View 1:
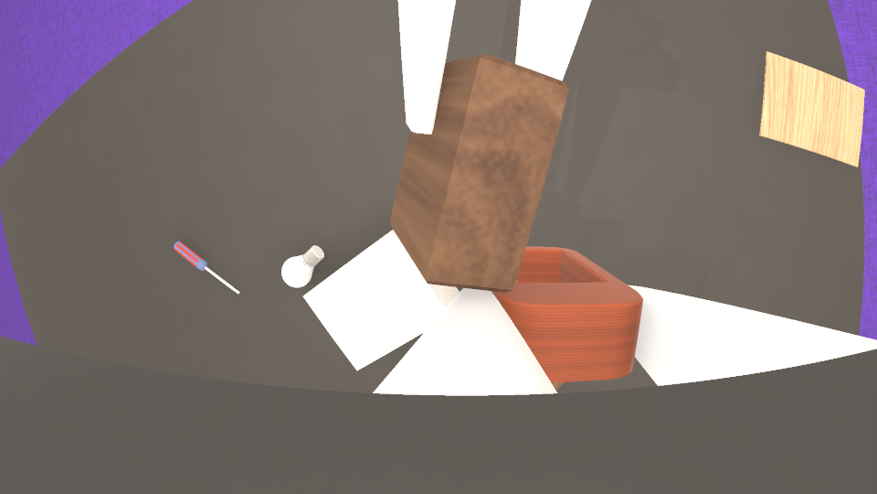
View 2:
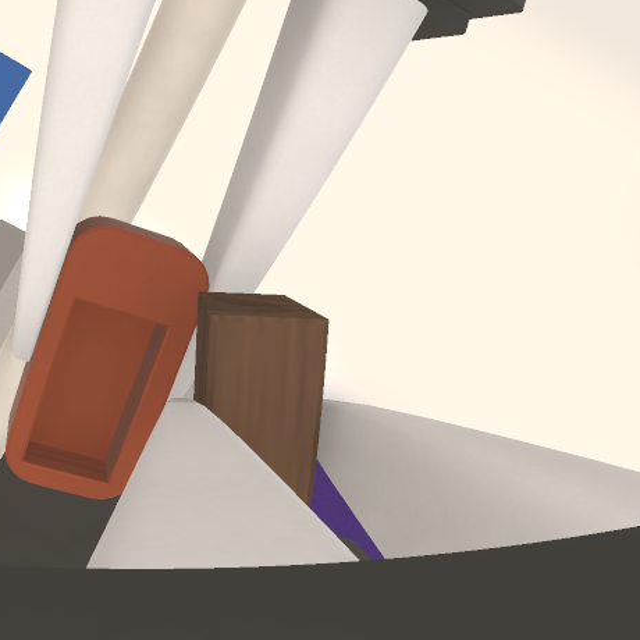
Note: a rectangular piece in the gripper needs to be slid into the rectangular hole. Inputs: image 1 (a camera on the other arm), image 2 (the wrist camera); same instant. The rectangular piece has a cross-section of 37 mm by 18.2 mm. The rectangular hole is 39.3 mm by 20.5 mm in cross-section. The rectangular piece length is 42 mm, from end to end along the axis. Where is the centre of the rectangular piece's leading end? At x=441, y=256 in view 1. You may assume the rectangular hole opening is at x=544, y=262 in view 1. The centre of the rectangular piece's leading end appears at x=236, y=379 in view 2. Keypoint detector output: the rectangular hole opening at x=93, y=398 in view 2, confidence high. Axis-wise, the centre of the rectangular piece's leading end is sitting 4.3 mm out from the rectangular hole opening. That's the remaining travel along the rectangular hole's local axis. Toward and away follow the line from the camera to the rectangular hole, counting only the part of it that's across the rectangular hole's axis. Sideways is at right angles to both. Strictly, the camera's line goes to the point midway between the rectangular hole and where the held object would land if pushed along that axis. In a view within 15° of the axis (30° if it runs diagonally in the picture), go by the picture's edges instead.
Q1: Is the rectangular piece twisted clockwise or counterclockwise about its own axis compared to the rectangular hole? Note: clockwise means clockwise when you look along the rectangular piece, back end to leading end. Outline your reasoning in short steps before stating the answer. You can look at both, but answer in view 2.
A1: Across its leading end, its midline runs from x=199, y=377 to x=273, y=380
Matched to the rectangular hole, that would run from x=201, y=366 to x=270, y=391
So it's rolled about 18° counterclockwise
So: Counterclockwise
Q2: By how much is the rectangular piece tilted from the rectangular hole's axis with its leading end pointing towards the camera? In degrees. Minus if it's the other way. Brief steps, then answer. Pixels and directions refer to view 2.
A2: Leading end at x=236, y=379
30 mm back along its center line: x=253, y=417
If it were straight, that would be at x=282, y=441
The difference has a component of 32.1 px towards the camera
At about 4.95 px/mm, that's 32.1 / 4.95 = 6.5 mm
Its back end leans asin(6.5 / 30) = 13° that way, so its leading end points away from the camera
So: -13
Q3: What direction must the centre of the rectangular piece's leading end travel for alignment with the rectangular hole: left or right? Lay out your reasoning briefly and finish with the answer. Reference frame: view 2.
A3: Leading end at x=236, y=379, rectangular hole at x=93, y=398
Gap along the axis ≈ 4.3 mm
Pushed straight in, it lands at x=231, y=371
Its miss has a component of 137.4 px right
Scale that way ≈ 4.6 px/mm
Offset = 137.4 / 4.6 = 29.9 mm
So: Left
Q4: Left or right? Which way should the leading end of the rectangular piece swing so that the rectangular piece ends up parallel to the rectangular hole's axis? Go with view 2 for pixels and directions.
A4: Left
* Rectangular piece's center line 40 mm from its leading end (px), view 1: x=485, y=80
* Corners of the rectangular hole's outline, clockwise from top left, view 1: x=497, y=248, x=561, y=249, x=606, y=281, x=519, y=281
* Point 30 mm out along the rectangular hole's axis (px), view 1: x=548, y=148
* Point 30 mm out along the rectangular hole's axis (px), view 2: x=105, y=465
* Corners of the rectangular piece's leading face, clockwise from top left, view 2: x=202, y=296, x=278, y=299, x=267, y=457, x=194, y=454
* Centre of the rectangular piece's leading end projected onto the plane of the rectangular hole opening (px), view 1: x=441, y=275
